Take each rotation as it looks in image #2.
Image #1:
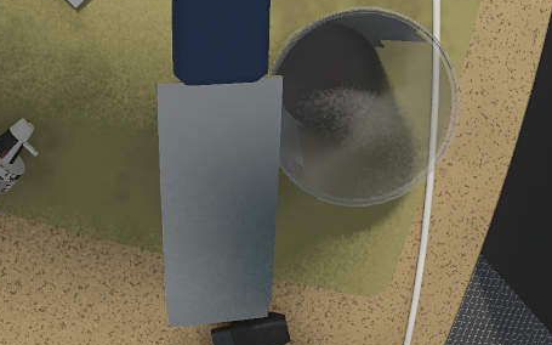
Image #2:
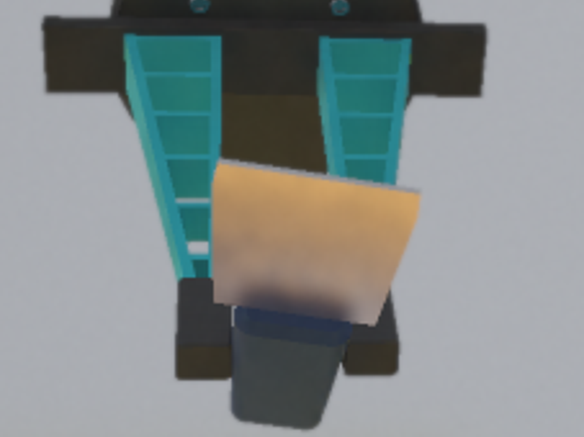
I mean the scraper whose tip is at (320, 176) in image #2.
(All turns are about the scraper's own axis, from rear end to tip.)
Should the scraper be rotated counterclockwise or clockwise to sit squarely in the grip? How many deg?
Counterclockwise, 9.4 deg
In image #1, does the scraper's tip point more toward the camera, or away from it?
Away
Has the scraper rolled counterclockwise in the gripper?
No
